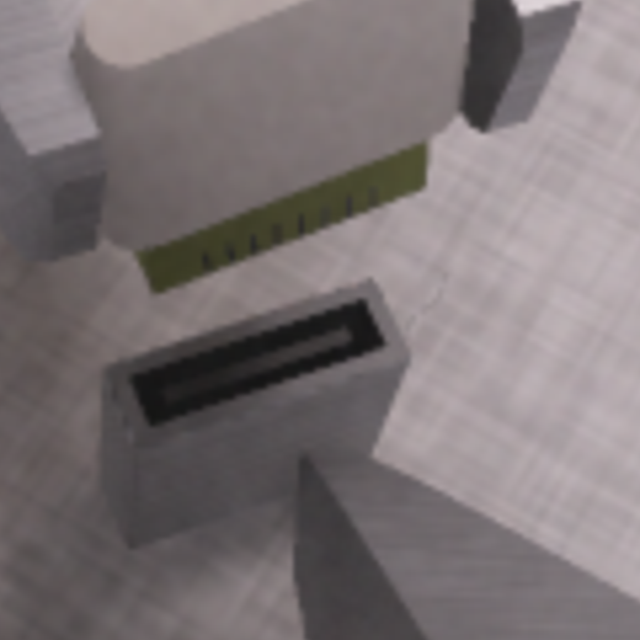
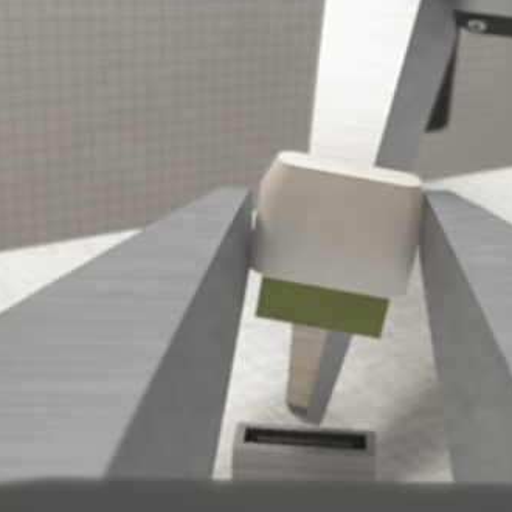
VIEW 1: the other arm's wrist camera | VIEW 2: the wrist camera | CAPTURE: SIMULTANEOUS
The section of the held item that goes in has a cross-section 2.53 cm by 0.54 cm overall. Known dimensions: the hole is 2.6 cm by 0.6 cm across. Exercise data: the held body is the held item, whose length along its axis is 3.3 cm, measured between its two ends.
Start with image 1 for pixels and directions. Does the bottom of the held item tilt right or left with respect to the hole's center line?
right
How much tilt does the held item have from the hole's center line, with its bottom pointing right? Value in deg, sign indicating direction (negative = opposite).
+7.8
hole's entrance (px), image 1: (258, 361)
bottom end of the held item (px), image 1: (278, 219)
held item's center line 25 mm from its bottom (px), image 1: (269, 42)
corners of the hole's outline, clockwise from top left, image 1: (127, 376), (364, 297), (387, 347), (149, 427)
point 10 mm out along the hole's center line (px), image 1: (268, 315)
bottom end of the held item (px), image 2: (317, 322)
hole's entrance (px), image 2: (305, 438)
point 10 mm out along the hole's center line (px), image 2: (308, 397)
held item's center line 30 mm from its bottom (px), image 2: (346, 184)
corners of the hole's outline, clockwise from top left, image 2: (245, 426), (366, 434), (367, 450), (242, 442)
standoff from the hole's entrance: 27.5 mm
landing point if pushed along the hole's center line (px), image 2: (309, 440)
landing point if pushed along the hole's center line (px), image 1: (247, 360)
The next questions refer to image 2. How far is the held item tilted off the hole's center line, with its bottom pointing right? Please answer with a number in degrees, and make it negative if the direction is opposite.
-7.0
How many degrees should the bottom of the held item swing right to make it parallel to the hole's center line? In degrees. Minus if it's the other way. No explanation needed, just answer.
+7.0
